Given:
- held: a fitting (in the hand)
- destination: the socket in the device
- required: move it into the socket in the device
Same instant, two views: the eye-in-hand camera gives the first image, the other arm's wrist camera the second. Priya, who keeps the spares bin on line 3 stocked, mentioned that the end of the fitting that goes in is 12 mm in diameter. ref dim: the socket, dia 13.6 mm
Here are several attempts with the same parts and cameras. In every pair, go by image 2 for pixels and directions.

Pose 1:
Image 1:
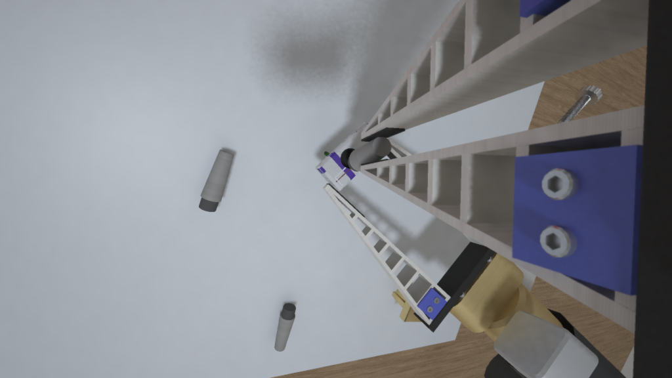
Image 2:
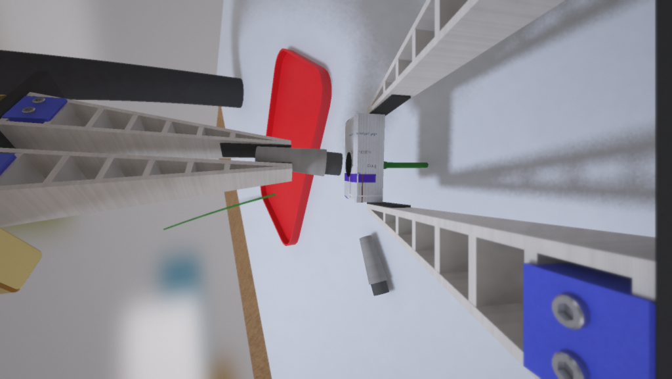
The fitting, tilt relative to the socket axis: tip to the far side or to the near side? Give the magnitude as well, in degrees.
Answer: 5° to the near side
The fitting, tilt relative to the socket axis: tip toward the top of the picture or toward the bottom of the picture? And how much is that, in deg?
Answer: 4° down
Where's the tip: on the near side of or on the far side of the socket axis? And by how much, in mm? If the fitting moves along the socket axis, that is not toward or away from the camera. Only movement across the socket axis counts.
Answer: 3.9 mm to the near side
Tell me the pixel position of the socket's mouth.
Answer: x=348, y=164
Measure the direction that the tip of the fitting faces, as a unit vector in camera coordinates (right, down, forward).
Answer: [0.99, 0.08, 0.13]

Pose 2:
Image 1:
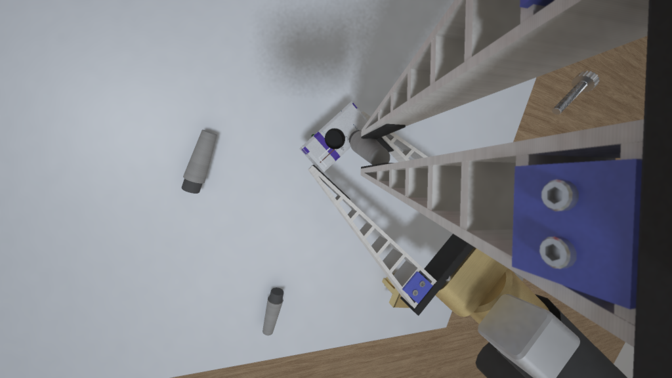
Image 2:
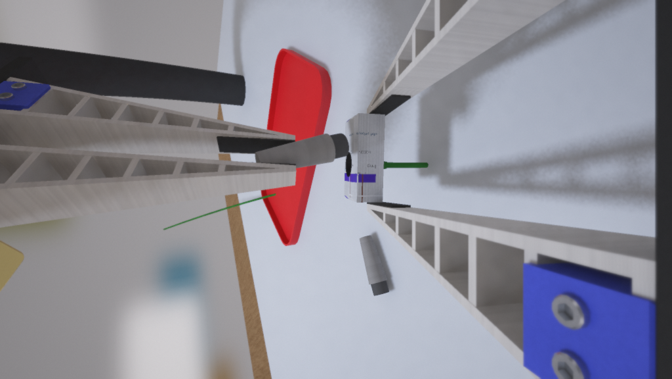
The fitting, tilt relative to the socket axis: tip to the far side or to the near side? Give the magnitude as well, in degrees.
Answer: 14° to the far side
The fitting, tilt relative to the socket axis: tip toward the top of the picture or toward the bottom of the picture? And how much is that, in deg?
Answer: 13° up
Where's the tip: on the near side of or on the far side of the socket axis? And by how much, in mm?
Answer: 9.3 mm to the near side
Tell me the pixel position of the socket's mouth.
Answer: x=348, y=164
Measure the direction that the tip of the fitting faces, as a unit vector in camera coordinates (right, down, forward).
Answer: [0.88, -0.25, 0.41]

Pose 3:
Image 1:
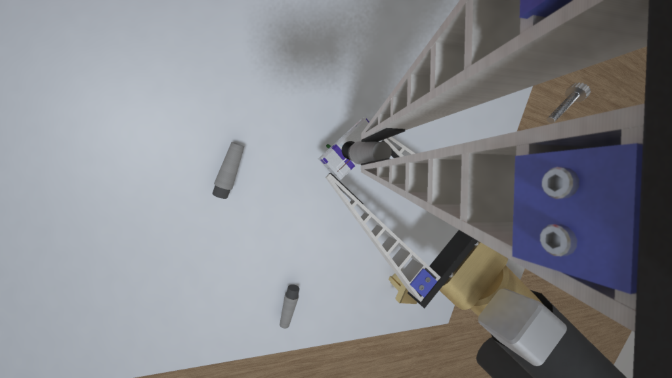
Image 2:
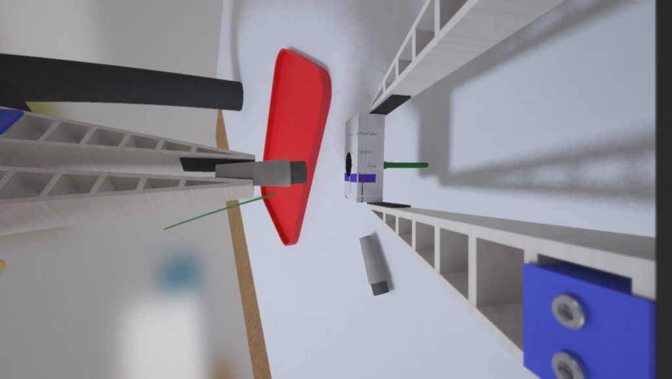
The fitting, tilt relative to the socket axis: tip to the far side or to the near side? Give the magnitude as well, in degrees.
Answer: 3° to the far side
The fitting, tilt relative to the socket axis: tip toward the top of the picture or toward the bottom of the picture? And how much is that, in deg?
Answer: 2° up
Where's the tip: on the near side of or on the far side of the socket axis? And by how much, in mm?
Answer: 1.0 mm to the near side
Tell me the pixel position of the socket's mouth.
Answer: x=348, y=164
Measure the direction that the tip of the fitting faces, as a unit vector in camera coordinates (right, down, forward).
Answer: [0.97, -0.05, 0.25]
